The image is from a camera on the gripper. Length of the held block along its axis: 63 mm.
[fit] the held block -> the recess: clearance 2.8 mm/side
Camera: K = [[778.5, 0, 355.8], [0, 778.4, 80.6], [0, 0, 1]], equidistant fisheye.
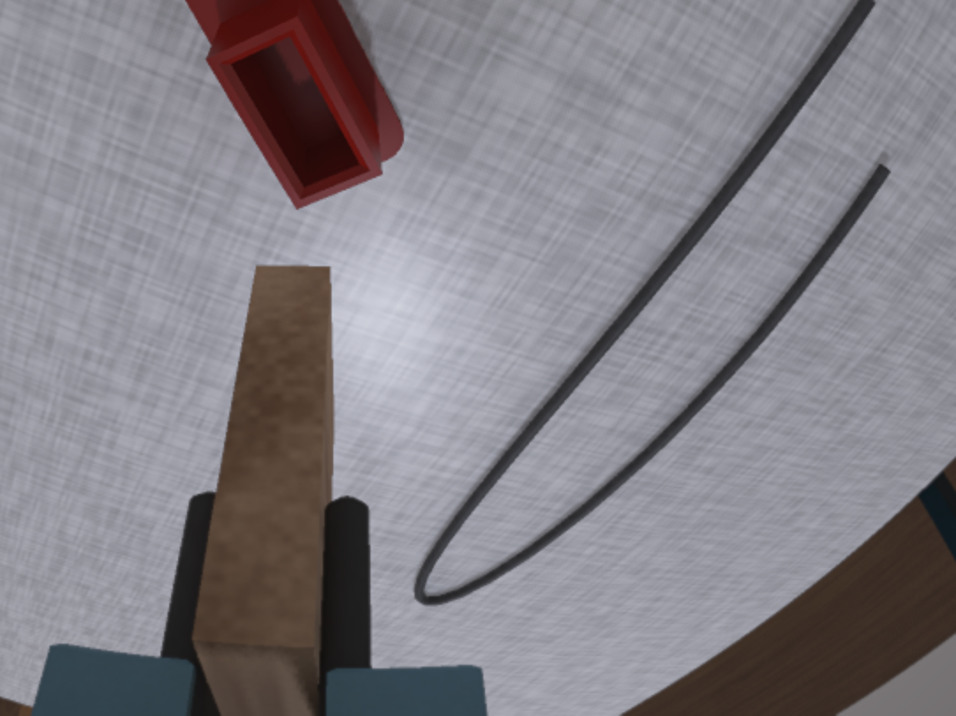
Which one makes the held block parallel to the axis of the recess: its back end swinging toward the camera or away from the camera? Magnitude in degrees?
2 deg away
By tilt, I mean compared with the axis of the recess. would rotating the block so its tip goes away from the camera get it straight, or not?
no
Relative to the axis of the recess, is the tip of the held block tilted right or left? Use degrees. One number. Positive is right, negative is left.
1
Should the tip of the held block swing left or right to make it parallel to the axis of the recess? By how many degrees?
1 deg left
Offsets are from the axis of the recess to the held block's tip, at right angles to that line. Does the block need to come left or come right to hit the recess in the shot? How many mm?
Left, 4.0 mm
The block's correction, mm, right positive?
-4.0 mm
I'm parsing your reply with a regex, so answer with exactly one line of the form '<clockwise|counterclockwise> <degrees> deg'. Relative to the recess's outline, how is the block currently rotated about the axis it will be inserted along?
clockwise 25 deg
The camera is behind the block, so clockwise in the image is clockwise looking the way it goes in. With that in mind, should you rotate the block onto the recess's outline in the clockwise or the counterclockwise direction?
Rotate it in the counterclockwise direction.
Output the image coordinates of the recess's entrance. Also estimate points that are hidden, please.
(296, 119)
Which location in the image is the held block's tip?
(298, 349)
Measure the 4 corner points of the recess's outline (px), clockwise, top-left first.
(229, 67), (289, 39), (360, 168), (303, 191)
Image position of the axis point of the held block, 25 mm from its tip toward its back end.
(287, 464)
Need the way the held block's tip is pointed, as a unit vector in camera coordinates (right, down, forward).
[0.00, -0.38, 0.92]
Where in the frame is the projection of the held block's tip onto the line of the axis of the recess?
(274, 349)
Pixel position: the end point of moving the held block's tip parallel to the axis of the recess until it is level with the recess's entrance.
(312, 119)
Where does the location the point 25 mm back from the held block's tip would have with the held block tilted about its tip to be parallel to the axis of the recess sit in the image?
(291, 468)
